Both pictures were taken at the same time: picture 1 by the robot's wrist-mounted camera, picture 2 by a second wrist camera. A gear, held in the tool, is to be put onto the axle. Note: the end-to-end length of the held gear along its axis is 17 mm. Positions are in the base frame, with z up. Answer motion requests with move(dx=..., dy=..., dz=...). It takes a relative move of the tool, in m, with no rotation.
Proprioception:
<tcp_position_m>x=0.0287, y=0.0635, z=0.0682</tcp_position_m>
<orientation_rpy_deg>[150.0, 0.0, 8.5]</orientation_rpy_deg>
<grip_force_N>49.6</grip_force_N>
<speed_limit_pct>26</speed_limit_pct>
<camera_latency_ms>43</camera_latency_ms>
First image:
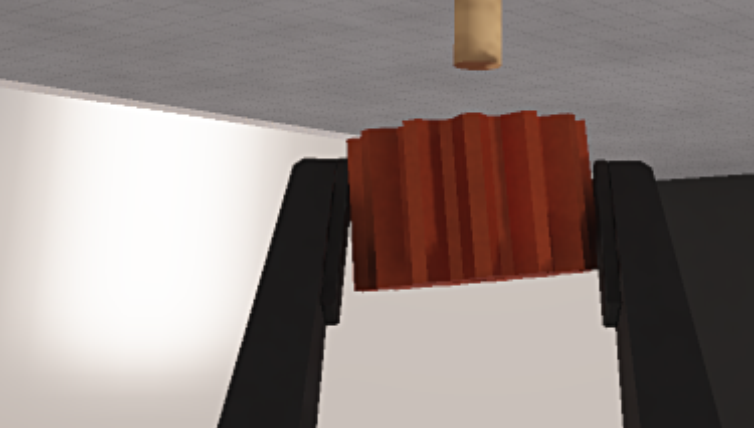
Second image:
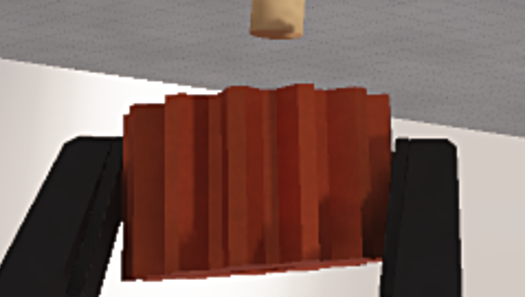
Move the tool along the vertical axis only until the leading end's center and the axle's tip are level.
move(dx=0.0000, dy=0.0000, dz=-0.0082)
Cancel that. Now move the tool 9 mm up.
move(dx=0.0000, dy=0.0000, dz=0.0090)
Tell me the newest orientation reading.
[150.0, 0.0, 8.5]
